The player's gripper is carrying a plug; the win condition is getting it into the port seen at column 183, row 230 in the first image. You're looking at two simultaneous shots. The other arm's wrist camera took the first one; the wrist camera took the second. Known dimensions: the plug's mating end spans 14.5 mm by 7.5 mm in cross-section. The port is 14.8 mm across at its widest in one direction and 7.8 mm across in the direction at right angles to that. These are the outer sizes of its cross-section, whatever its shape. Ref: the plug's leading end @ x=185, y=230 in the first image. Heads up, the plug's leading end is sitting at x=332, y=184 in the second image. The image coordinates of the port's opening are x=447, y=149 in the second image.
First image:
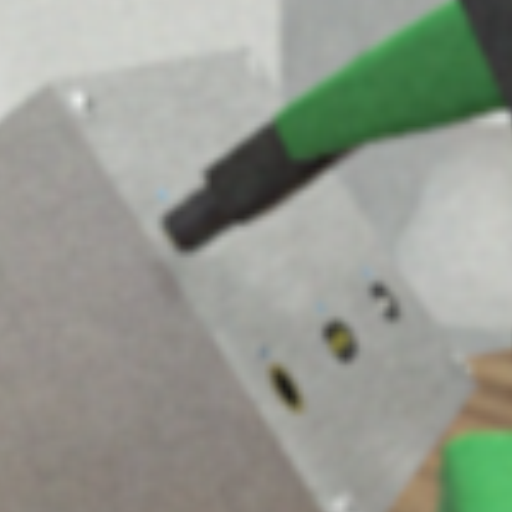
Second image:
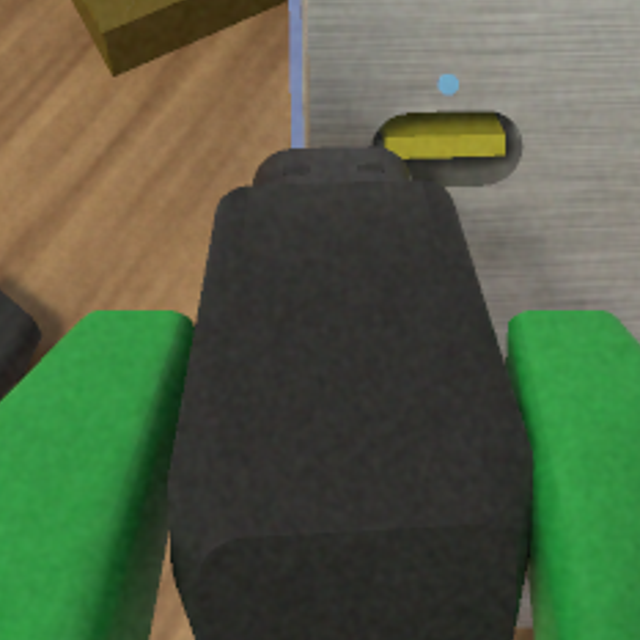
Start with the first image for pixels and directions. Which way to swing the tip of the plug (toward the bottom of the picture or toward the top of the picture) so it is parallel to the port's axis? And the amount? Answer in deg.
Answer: 0 deg

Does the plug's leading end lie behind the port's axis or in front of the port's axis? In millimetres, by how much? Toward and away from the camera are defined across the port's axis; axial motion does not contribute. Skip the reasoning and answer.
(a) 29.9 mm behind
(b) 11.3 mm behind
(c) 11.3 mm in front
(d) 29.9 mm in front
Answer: c

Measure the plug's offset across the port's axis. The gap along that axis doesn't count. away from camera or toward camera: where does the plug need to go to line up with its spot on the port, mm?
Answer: away from camera, 11.3 mm

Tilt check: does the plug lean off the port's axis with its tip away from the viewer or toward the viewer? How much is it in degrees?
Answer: 0 deg

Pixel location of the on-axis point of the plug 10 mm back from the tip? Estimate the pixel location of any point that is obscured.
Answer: x=233, y=194

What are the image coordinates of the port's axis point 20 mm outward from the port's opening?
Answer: x=277, y=163

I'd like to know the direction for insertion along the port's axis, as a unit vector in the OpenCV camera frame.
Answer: [-0.76, 0.60, 0.25]

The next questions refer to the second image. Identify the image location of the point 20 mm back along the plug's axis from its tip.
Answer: x=339, y=299

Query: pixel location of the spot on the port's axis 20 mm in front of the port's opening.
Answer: x=481, y=249

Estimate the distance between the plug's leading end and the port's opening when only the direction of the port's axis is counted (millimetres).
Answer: 5.0

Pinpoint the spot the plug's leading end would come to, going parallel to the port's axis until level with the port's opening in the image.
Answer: x=330, y=162

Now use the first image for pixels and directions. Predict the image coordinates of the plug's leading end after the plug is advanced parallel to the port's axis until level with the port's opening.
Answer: x=161, y=247
